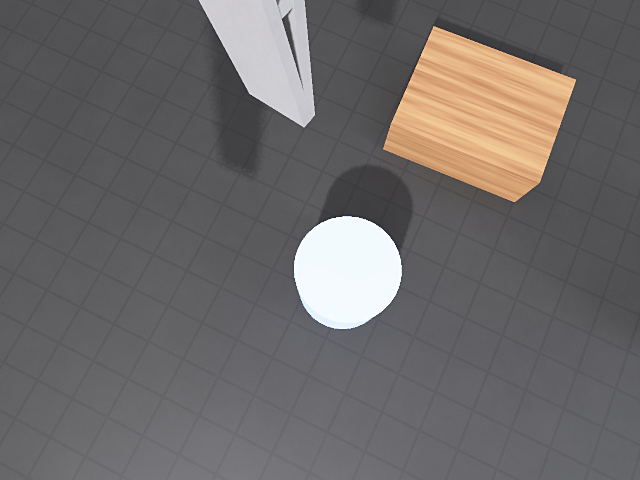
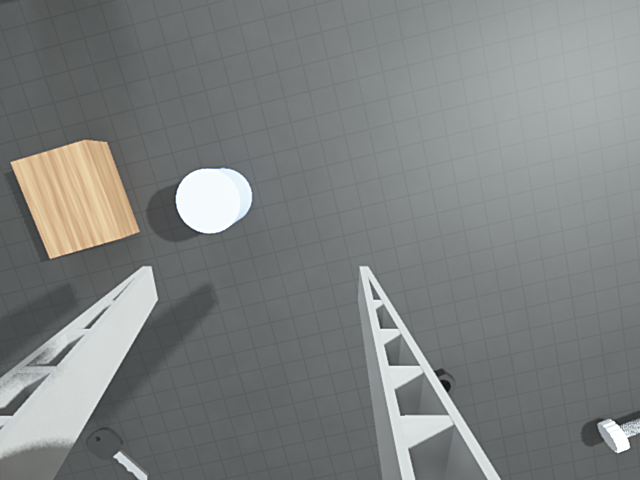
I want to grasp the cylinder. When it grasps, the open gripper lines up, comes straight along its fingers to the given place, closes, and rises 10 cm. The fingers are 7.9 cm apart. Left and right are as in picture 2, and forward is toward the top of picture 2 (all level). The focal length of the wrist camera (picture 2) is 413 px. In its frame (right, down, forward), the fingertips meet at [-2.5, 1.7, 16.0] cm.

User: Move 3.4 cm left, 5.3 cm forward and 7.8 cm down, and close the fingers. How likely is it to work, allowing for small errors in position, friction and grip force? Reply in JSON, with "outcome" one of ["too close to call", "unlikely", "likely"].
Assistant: {"outcome": "unlikely"}

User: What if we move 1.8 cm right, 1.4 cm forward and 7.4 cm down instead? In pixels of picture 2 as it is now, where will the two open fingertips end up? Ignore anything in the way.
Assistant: [238, 221] and [379, 221]
